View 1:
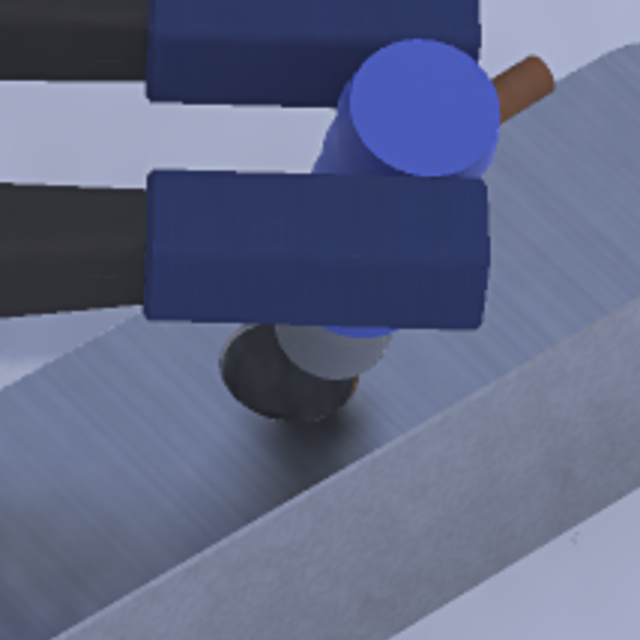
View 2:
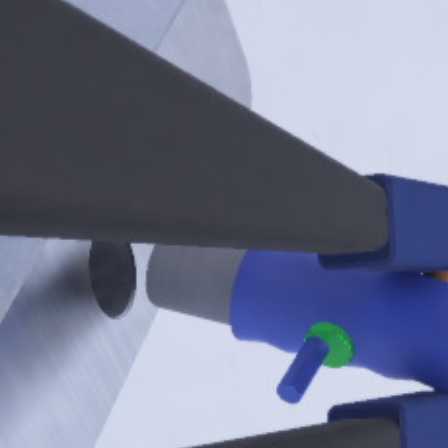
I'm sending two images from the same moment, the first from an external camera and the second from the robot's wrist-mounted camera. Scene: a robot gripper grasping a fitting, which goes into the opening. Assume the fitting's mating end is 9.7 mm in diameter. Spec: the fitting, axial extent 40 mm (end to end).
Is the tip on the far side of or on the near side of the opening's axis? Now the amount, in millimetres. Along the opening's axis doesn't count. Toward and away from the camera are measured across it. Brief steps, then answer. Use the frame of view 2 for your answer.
View 2: tip at (163, 267), opening at (113, 271)
View 1: tip at (331, 328), opening at (288, 368)
Let g be the gap along the axis, d the offset away from view 2's camera, and s the offset downward in view 2
s ≈ 0.1 mm
In view 2 it looks 6.1 mm out along the axis: 0.88 g + 0.48 d = 6.1
In view 1 it looks 2.8 mm across the axis (right is positive): 0.98 d + 0.22 s = 2.8
Solving: g = 5.4 mm, d = 2.8 mm
=> 2.8 mm to the far side

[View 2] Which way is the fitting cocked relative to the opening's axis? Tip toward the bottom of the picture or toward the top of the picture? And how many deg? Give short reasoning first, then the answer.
Tip at (163, 267)
30 mm back along its center line: (396, 323)
If it were straight, that would be at (399, 246)
The difference has a component of 77.2 px toward the bottom of the picture
At about 8.83 px/mm, that's 77.2 / 8.83 = 8.7 mm
Its rear end leans asin(8.7 / 30) = 17° that way, so its tip points toward the top of the picture
=> 17° up
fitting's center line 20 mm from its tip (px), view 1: (376, 223)
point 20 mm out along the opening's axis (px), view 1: (321, 205)
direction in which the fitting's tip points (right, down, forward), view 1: [-0.11, 0.35, 0.93]
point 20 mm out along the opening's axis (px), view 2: (265, 257)
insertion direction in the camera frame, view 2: [-0.91, 0.04, 0.41]
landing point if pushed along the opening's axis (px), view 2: (124, 271)
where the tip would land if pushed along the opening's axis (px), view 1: (322, 370)

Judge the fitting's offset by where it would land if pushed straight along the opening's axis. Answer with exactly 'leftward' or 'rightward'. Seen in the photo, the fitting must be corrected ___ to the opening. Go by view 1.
leftward

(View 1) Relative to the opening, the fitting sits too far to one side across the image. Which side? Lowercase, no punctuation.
right
